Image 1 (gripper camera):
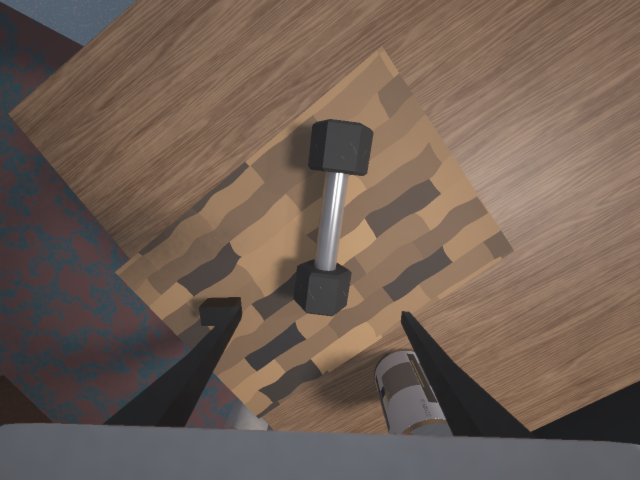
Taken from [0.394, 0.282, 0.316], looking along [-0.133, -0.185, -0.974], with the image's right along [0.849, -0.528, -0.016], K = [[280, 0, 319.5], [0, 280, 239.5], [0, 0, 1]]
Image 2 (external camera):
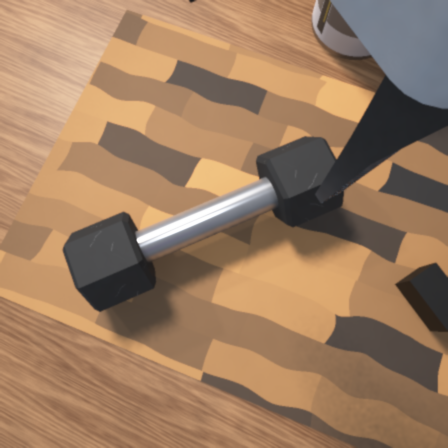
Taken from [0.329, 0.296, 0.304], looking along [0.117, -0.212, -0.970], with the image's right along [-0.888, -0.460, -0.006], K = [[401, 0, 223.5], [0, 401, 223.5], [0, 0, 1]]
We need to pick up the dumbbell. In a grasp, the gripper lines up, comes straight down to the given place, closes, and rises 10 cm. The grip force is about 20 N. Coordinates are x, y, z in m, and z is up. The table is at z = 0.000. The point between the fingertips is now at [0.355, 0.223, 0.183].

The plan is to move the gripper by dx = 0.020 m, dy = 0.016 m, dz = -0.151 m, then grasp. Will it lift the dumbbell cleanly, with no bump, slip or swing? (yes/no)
no
